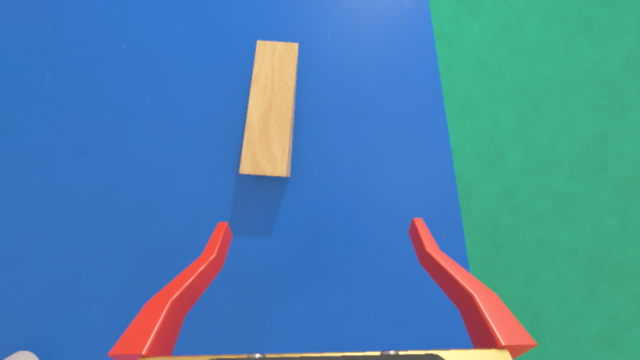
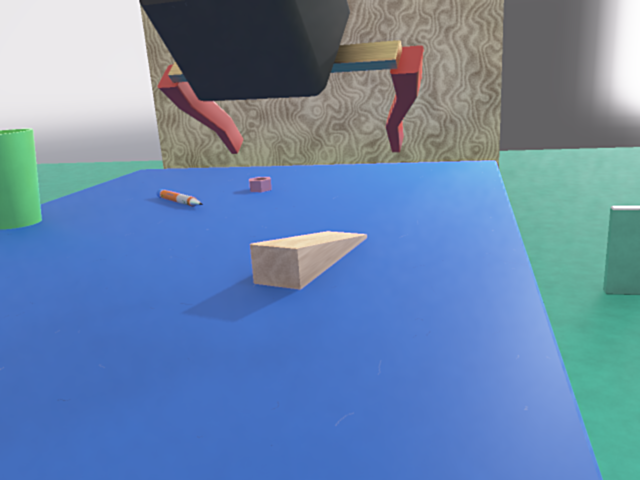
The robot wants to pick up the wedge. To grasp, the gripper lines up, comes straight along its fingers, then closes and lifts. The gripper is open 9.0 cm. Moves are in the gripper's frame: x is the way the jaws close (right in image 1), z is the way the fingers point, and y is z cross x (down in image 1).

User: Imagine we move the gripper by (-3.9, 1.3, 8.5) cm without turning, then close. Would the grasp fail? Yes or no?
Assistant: No
